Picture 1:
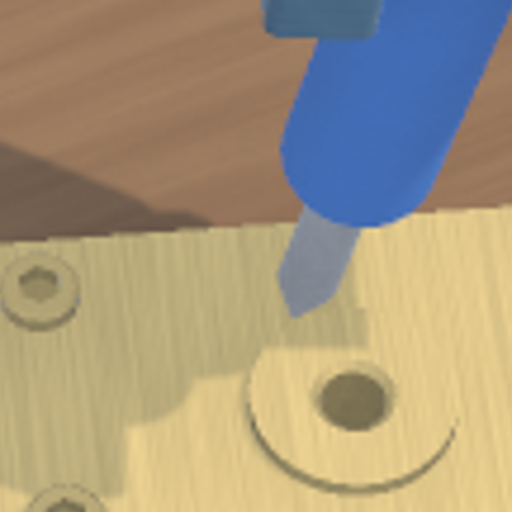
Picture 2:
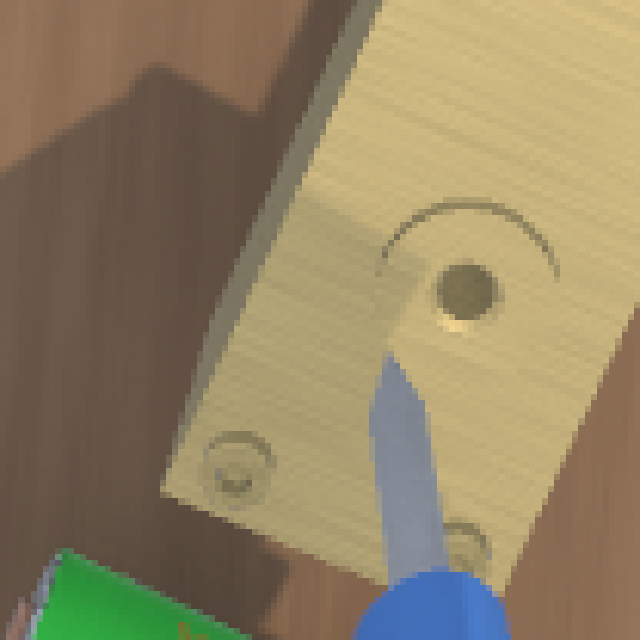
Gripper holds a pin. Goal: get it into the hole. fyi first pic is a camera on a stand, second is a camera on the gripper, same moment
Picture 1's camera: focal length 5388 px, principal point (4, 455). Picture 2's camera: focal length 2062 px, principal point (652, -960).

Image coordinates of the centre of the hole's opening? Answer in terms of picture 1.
(354, 395)

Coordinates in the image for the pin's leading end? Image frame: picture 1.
(293, 313)

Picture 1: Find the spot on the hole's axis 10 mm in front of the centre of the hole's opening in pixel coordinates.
(362, 327)

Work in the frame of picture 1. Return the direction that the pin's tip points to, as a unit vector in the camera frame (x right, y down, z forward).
[-0.10, 0.35, 0.93]

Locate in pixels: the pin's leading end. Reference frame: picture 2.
(389, 357)

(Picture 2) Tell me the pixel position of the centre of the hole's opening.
(465, 298)

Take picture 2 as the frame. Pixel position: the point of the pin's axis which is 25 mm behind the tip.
(420, 579)

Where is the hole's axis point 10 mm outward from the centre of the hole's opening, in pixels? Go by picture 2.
(457, 375)

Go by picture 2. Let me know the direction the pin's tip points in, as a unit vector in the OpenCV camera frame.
[-0.22, -0.07, 0.97]

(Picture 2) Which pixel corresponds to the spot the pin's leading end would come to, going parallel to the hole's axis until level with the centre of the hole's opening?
(395, 320)

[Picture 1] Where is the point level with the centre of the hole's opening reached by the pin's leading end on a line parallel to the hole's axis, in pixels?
(290, 346)

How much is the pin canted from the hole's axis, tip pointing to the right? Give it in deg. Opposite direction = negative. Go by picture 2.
-11.9

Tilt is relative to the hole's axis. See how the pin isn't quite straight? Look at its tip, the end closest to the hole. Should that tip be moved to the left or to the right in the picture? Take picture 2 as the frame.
Right

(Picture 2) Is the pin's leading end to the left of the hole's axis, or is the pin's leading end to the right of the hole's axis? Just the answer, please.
Left

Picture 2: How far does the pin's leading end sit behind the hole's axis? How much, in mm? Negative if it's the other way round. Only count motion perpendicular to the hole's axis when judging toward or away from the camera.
2.9

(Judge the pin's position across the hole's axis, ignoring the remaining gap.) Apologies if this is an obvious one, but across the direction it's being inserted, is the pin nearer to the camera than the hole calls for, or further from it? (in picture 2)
further

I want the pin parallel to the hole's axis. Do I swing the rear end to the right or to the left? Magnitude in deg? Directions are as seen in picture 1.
Left, 6.8 degrees

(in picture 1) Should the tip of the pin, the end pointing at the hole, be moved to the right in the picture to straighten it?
Yes
